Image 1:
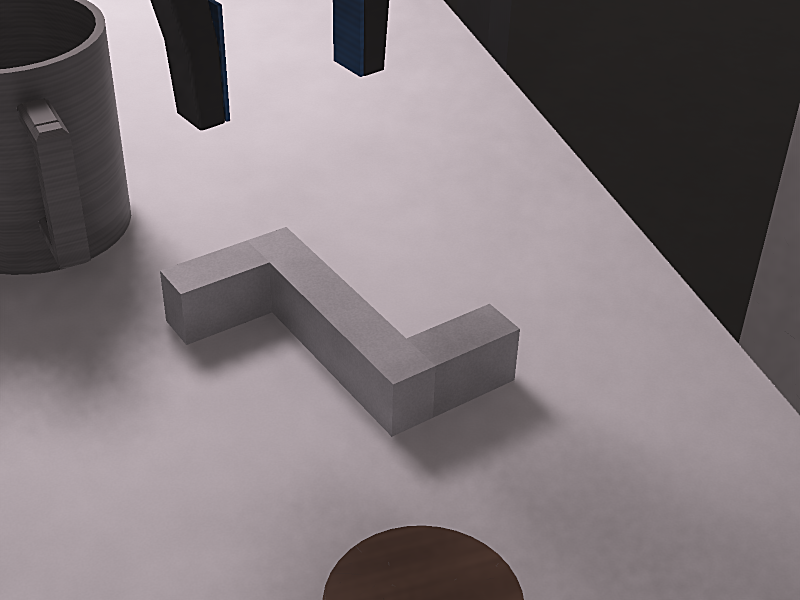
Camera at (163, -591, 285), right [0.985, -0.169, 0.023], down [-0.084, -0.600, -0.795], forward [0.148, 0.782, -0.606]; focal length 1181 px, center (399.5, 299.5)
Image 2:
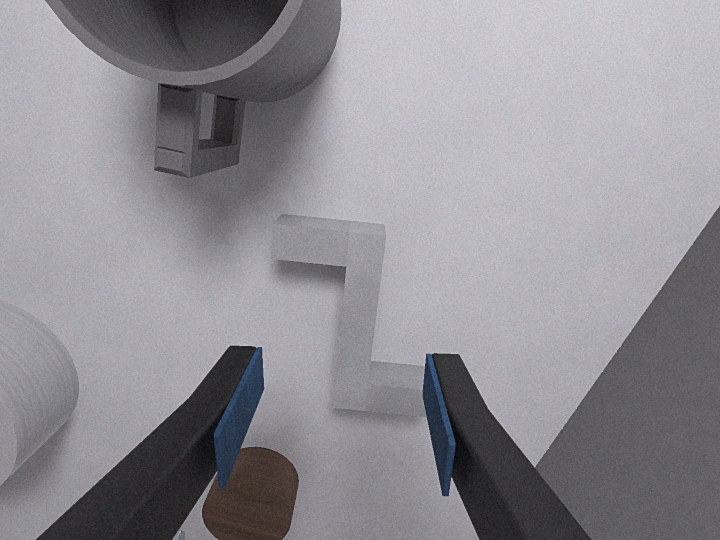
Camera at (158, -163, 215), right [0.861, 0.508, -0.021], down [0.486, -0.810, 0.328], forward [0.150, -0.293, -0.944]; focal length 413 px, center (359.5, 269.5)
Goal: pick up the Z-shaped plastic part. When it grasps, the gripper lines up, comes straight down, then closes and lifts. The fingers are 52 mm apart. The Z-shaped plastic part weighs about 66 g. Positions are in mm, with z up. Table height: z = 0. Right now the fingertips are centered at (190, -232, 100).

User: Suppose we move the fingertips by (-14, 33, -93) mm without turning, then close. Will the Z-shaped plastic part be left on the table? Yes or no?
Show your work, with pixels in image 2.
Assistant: Open fingertips: (311, 206) and (413, 210)
Their height above the table: 7 mm
Way in: a finger hits the Z-shaped plastic part at (304, 228).
Answer: Yes
